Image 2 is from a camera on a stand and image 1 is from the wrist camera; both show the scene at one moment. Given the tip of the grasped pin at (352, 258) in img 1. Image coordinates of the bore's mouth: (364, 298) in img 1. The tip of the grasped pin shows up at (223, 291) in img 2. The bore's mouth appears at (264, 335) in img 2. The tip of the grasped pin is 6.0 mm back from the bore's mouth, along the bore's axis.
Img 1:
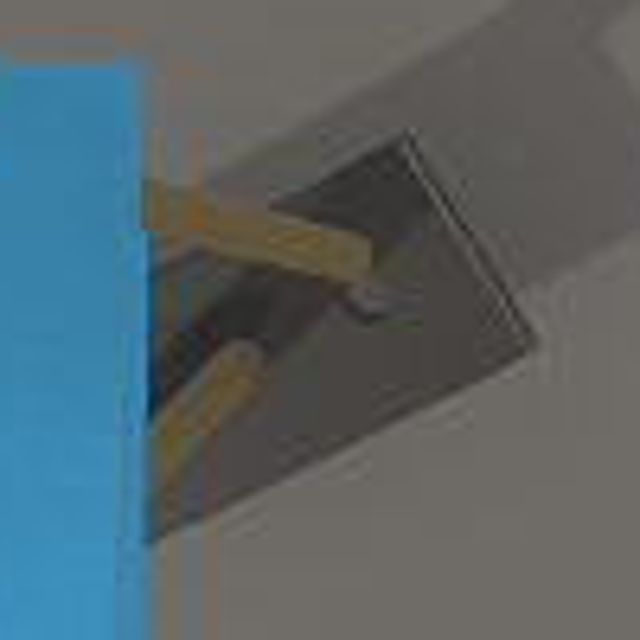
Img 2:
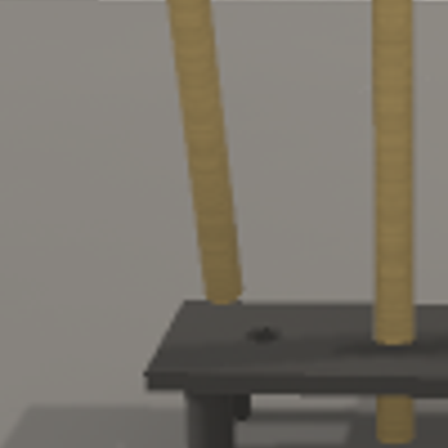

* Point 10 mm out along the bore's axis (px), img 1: (334, 333)
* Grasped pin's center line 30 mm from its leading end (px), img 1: (157, 207)
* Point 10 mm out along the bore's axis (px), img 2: (261, 241)
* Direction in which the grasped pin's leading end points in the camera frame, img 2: [0.08, 0.60, 0.80]
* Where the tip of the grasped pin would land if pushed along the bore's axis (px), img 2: (226, 348)
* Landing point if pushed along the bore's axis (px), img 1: (370, 239)

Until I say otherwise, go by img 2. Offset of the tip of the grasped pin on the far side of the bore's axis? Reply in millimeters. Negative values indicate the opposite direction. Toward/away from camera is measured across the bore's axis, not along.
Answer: -3.8

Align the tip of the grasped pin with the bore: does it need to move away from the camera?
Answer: Yes

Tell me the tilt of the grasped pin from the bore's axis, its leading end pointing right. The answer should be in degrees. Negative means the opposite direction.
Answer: +3

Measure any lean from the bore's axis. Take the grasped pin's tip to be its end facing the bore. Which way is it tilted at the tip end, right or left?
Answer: right

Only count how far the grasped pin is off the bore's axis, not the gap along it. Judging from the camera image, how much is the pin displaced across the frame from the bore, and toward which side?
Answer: 4.0 mm toward the left

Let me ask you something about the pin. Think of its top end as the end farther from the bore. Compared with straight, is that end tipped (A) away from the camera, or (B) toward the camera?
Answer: B

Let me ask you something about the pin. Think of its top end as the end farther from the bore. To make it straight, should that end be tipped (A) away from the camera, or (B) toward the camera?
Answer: A
